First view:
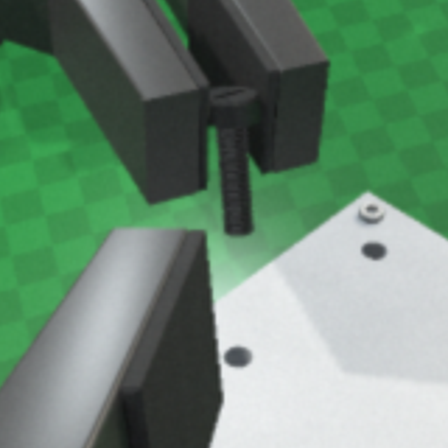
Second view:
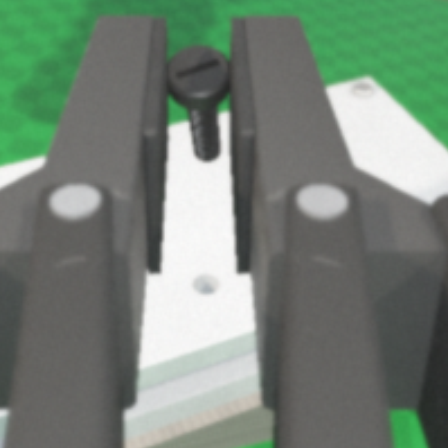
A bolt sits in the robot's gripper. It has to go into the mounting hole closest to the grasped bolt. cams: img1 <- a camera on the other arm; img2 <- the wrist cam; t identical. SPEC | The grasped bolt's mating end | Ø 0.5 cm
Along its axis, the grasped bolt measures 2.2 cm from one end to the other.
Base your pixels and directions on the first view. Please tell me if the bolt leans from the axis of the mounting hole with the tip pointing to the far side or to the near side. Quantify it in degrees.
20 deg to the near side
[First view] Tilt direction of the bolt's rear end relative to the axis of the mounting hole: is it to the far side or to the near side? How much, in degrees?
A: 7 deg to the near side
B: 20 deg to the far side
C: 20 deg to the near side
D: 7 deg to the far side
B
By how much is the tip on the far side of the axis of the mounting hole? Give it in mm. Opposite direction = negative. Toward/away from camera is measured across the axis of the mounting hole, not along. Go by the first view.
-1
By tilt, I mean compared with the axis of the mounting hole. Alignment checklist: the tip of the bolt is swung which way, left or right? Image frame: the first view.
right
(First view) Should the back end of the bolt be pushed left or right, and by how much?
Right, 4°
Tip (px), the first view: (239, 231)
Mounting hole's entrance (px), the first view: (238, 357)
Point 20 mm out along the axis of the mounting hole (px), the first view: (237, 277)
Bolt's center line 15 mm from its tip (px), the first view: (232, 141)
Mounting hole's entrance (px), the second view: (205, 284)
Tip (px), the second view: (207, 150)
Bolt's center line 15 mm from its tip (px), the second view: (201, 98)
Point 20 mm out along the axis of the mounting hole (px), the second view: (207, 203)
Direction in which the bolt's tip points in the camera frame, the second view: [0.07, 0.57, 0.82]
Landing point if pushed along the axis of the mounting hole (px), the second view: (205, 281)
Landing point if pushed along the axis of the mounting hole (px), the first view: (239, 359)
